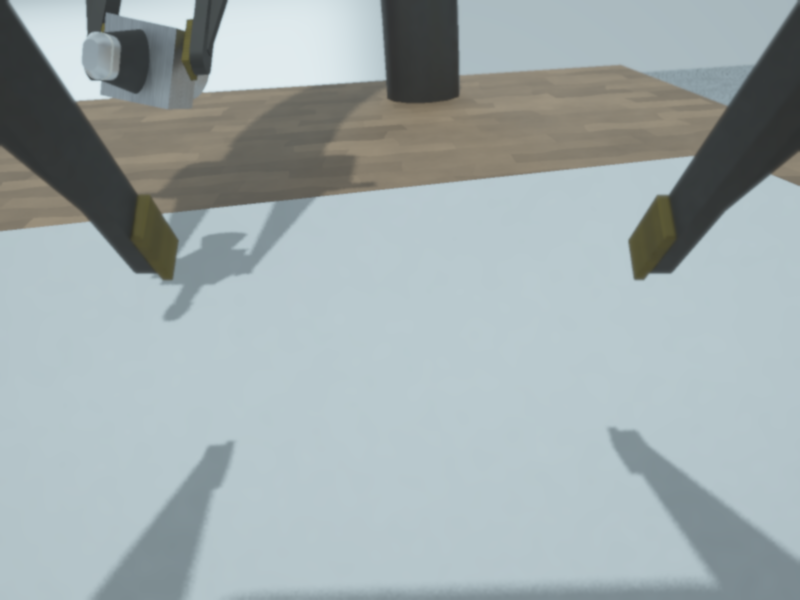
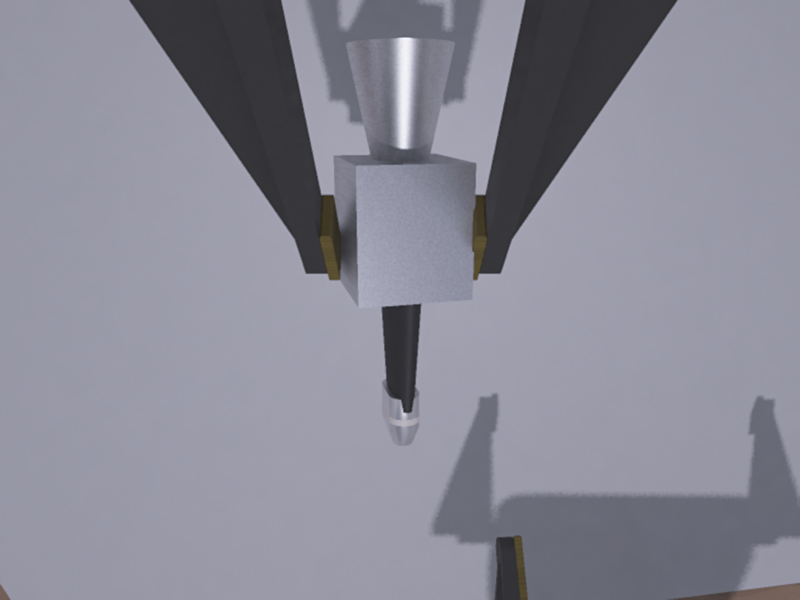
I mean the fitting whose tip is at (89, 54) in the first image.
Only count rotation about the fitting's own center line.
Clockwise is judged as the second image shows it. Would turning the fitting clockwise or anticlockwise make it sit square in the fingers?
clockwise

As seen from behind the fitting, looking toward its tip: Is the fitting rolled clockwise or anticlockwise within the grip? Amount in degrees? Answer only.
anticlockwise, 14.4 degrees

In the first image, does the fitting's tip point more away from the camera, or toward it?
toward
